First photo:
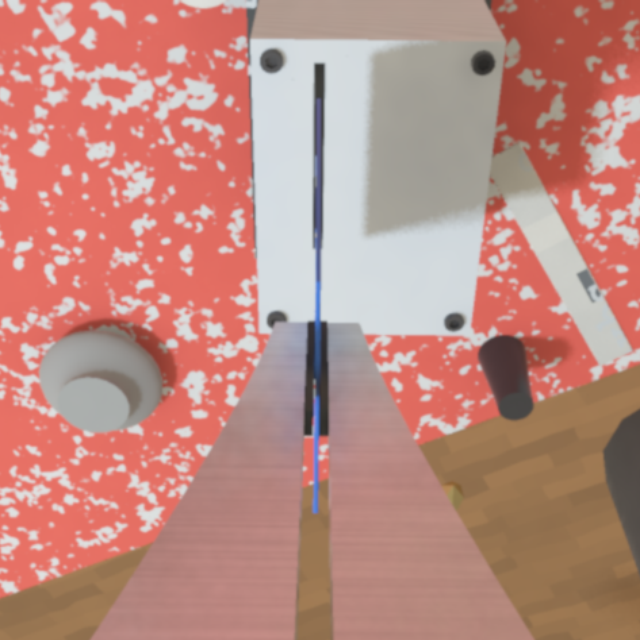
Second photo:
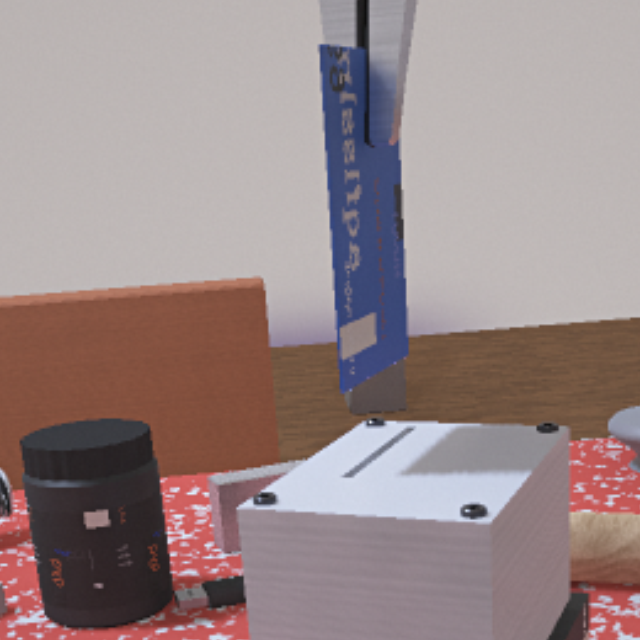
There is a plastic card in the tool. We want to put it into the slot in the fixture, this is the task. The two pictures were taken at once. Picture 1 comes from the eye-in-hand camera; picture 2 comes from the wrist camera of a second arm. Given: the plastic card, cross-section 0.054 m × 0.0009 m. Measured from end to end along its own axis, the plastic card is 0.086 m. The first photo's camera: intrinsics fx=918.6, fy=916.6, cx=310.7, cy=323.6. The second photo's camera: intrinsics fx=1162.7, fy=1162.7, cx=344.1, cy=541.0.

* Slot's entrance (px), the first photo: (318, 161)
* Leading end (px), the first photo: (317, 198)
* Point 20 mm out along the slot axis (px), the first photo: (318, 193)
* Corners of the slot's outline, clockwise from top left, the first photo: (313, 62), (325, 63), (322, 249), (312, 249)
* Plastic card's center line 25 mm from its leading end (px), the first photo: (317, 245)
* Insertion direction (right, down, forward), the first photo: [0.01, -0.56, 0.83]
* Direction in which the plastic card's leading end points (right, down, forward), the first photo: [0.01, -0.56, 0.83]
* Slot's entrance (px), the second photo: (381, 450)
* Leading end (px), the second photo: (377, 373)
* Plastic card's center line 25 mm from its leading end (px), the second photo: (372, 284)
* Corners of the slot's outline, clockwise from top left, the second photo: (341, 476), (407, 426), (417, 427), (352, 477)
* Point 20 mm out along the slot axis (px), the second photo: (378, 382)
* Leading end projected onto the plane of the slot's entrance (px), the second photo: (381, 450)
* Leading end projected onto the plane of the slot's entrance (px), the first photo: (318, 162)

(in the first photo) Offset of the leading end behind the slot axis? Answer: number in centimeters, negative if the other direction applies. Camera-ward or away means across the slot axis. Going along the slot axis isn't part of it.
0.0
